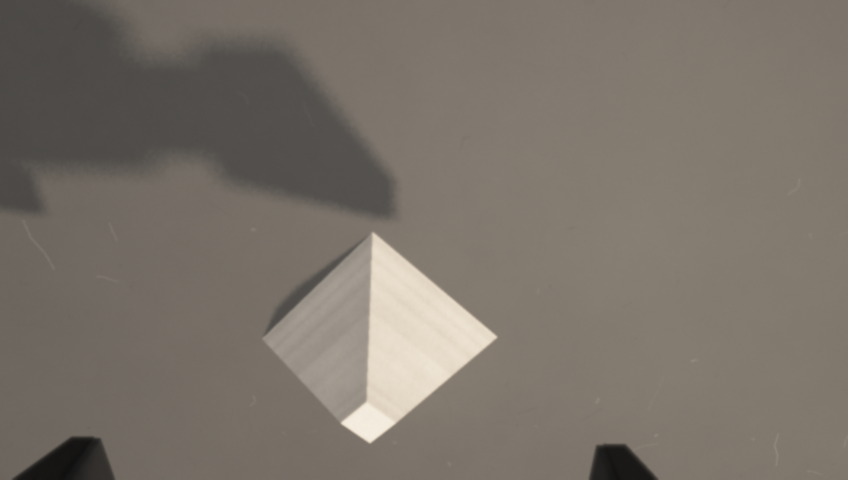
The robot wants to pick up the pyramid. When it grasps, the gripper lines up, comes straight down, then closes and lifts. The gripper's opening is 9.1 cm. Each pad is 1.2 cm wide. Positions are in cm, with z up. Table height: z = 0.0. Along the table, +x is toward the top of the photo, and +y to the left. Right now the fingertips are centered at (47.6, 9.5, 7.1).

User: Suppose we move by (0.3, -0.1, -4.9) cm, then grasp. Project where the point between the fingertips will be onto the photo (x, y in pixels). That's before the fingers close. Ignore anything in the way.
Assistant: (378, 302)

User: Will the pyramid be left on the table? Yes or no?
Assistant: Yes

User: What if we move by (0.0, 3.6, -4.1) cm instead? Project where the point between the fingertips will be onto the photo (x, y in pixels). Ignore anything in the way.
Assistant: (228, 332)

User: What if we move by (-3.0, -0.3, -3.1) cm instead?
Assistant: (385, 448)

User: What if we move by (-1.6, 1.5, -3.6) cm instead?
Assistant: (313, 394)

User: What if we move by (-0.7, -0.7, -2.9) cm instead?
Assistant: (395, 383)
